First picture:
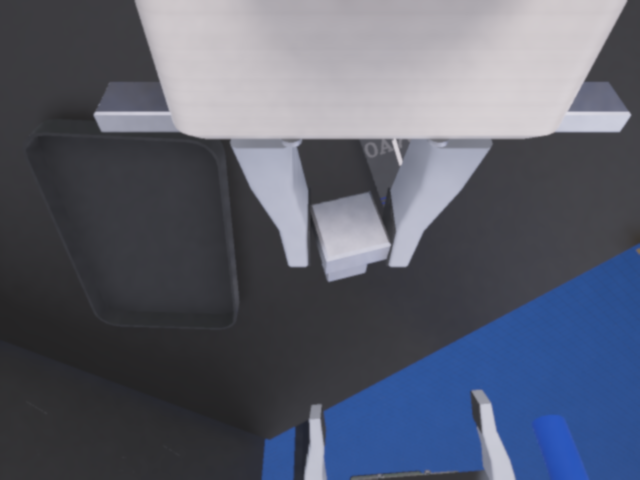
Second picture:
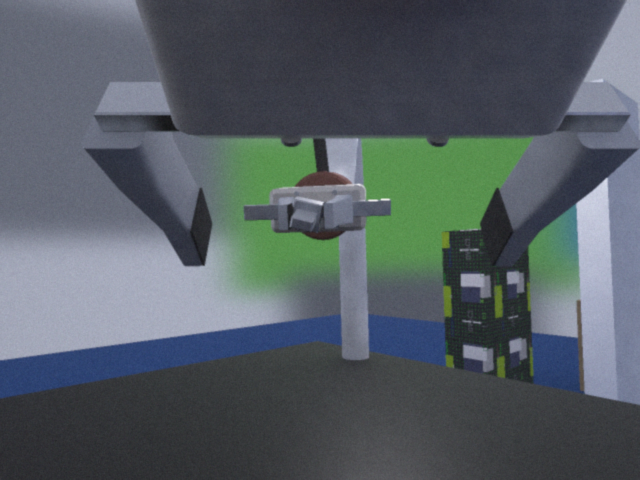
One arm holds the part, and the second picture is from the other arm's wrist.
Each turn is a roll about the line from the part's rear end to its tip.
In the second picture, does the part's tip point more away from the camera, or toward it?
toward

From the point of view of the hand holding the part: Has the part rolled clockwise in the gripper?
no

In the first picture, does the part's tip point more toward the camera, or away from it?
away
